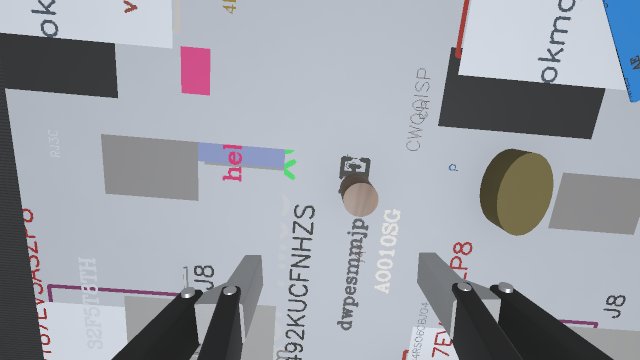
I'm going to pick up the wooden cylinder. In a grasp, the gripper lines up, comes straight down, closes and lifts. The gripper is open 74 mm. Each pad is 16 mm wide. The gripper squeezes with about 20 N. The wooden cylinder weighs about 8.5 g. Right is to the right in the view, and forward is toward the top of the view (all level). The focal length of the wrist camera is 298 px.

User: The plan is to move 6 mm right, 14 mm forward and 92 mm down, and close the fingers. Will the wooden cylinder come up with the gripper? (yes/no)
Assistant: yes
